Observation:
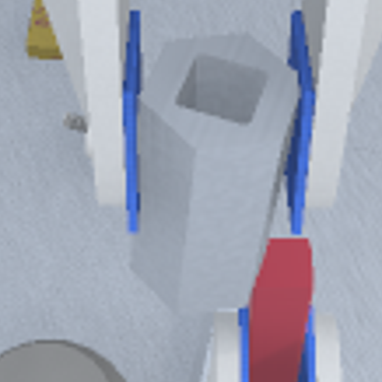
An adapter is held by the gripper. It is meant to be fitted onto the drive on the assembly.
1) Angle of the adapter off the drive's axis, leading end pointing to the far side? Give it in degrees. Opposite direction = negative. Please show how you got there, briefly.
If it were straight, the adapter would be seen about 35° from end-on
It's seen about 33° from end-on
Its back end leans 35 - 33 = 2° to the near side, so its leading end points to the far side
Answer: 2
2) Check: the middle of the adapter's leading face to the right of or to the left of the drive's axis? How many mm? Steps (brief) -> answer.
Leading end at x=198, y=260, drive at x=282, y=262
Gap along the axis ≈ 0.8 mm
Pushed straight on, it lands at x=198, y=263
Its miss has a component of 83.4 px left
Scale that way ≈ 6.36 px/mm
Offset = 83.4 / 6.36 = 13.1 mm
Answer: left, 13.1 mm
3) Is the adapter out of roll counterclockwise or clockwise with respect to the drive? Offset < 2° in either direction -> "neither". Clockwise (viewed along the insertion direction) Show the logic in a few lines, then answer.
Across its leading end, its midline runs from x=142, y=242 to x=256, y=279
Matched to the drive, that would run from x=138, y=258 to x=258, y=263
So it's rolled about 18° clockwise
Answer: clockwise
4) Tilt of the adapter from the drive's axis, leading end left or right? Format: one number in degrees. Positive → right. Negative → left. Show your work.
Leading end at x=198, y=260
30 mm back along its center line: x=215, y=139
If it were straight, that would be at x=201, y=134
The difference has a component of 14.7 px right
At about 7.4 px/mm, that's 14.7 / 7.4 = 2.0 mm
Its back end leans asin(2.0 / 30) = 4° that way, so its leading end points left
Answer: -4
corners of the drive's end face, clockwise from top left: x=250, y=237, x=310, y=238, x=314, y=288, x=253, y=287
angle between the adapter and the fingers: 13°
